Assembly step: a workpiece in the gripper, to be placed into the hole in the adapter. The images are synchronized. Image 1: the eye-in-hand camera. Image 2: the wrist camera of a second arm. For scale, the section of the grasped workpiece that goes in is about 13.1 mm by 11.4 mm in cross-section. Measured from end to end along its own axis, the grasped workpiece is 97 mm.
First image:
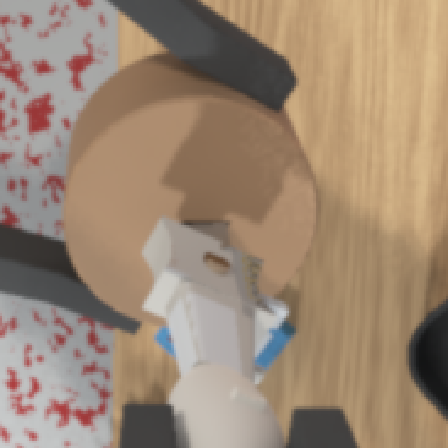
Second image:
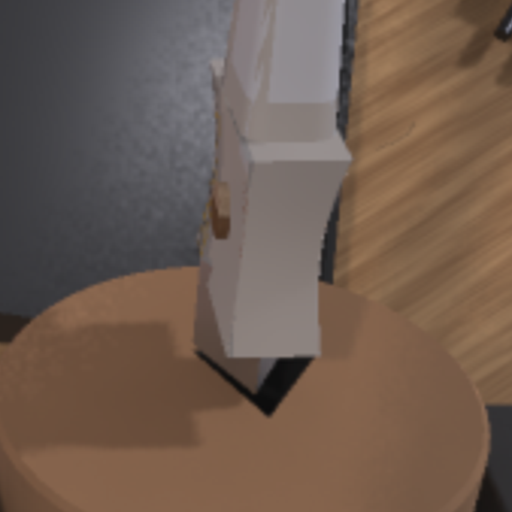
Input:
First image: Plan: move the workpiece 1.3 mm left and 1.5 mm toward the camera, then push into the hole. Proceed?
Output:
No. That move goes the wrong way. Twist the workpiece 3° clockwise, as seen from its rear end. Shift the workpiece 1.3 mm left and 1.5 mm away from the camera. Then slide it straight in.
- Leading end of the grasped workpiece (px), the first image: [200, 237]
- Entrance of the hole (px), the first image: [195, 240]
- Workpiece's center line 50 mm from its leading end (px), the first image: [214, 347]
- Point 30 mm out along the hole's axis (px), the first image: [205, 301]
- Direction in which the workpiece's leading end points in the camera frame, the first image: [0.03, -0.55, 0.84]
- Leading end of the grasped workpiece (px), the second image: [245, 360]
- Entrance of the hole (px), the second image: [259, 371]
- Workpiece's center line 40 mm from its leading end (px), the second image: [279, 75]
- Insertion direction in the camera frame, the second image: [0.00, 0.83, 0.56]
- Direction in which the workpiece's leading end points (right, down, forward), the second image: [0.00, 0.81, 0.58]
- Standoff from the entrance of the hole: 1.8 mm
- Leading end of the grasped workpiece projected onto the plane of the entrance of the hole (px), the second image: [244, 371]
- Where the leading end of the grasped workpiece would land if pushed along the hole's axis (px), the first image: [199, 233]
